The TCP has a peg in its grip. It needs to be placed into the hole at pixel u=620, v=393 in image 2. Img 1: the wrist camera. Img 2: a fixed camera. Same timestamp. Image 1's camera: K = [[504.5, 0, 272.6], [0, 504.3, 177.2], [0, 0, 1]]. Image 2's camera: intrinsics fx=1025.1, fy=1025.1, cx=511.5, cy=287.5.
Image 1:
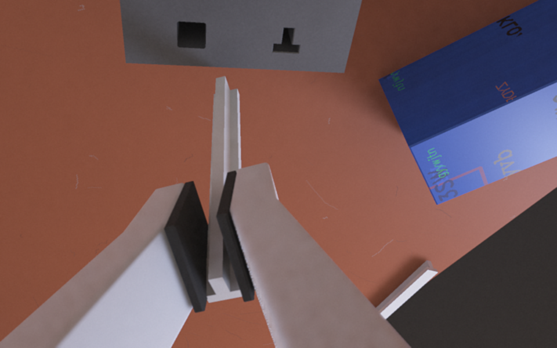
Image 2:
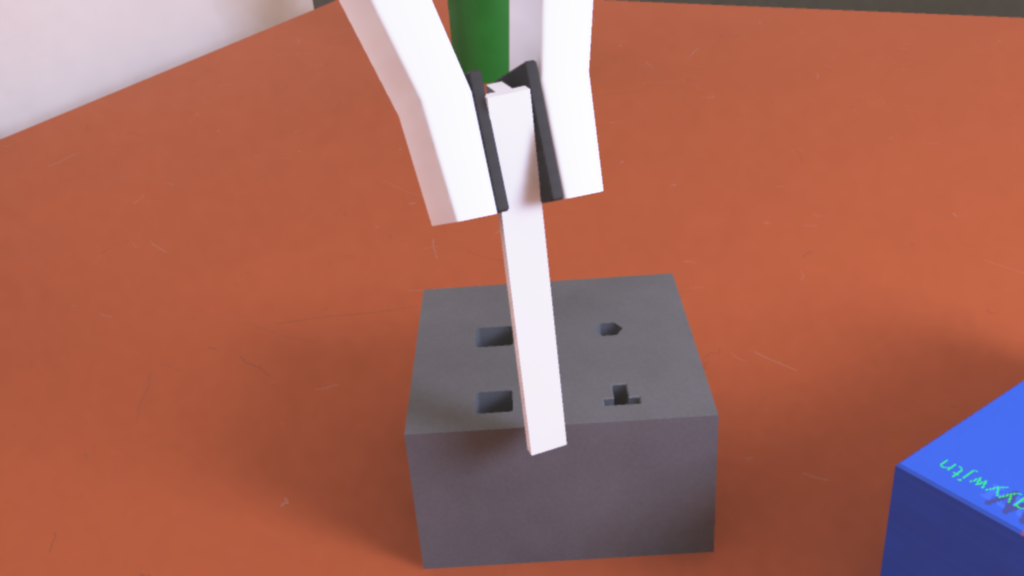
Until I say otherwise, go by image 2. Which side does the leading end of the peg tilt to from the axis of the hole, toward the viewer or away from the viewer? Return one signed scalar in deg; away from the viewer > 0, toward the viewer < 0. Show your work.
If it were straight, the peg would be seen about 53° from end-on
It's seen about 54° from end-on
Its tail end leans 54 - 53 = 1° away from the viewer, so its leading end points toward the viewer
Final answer: -1
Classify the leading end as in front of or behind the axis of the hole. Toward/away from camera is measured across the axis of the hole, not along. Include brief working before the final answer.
Image 2: leading end at x=542, y=440, hole at x=620, y=393
Image 1: leading end at x=224, y=87, hole at x=287, y=40
Let g be the gap along the axis, d the offset away from image 2's camera, and s the offset to the right in image 2
s ≈ -18.9 mm
In image 2 it looks -10.3 mm out along the axis: 0.82 g + 0.57 d + 0.03 s = -10.3
In image 1 it looks 9.7 mm out along the axis: 0.5 g - 0.8 d + 0.34 s = 9.7
Solving: g = 1.5 mm, d = -19.2 mm
Final answer: in front
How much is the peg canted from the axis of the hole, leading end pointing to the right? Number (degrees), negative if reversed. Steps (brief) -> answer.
Leading end at x=542, y=440
50 mm back along its center line: x=519, y=242
If it were straight, that would be at x=529, y=243
The difference has a component of 10.2 px to the left
At about 4.86 px/mm, that's 10.2 / 4.86 = 2.1 mm
Its tail end leans asin(2.1 / 50) = 2° that way, so its leading end points to the right
Final answer: 2
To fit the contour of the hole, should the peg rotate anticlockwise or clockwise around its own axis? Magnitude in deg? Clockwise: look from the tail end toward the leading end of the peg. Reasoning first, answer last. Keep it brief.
Across its leading end, its midline runs from x=525, y=445 to x=559, y=434
Matched to the hole, that would run from x=523, y=441 to x=560, y=438
So it's rolled about 20° anticlockwise
Final answer: 20 deg clockwise
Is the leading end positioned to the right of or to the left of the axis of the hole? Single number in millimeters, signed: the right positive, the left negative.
-18.9
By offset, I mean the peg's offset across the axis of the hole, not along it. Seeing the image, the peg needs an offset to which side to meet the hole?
The right
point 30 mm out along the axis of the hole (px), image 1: x=299, y=93
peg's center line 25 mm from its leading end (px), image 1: x=223, y=132
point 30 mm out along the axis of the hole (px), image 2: x=618, y=286
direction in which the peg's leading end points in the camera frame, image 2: [0.11, 0.88, 0.46]
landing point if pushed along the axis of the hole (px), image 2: x=542, y=444
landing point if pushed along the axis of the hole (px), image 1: x=224, y=85
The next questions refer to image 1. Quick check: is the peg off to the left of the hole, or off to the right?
It's off to the left.
